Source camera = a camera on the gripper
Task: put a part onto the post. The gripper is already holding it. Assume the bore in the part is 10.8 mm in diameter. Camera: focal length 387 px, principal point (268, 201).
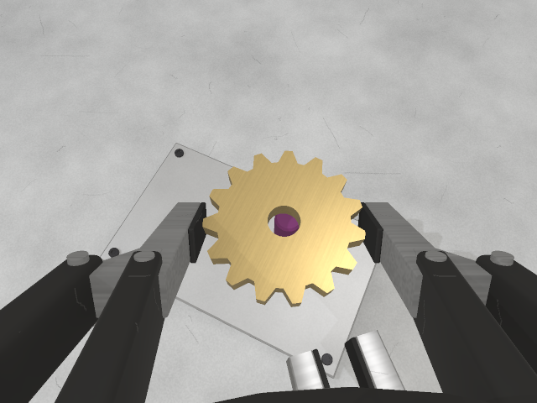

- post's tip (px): (288, 217)
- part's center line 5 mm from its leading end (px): (283, 223)
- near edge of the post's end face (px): (287, 228)
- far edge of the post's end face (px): (289, 206)

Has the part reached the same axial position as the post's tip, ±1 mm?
yes
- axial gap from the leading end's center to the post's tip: 0.3 mm
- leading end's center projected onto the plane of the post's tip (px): (283, 228)

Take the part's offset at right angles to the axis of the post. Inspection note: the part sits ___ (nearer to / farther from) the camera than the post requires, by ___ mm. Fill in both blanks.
Nearer to, 4.3 mm
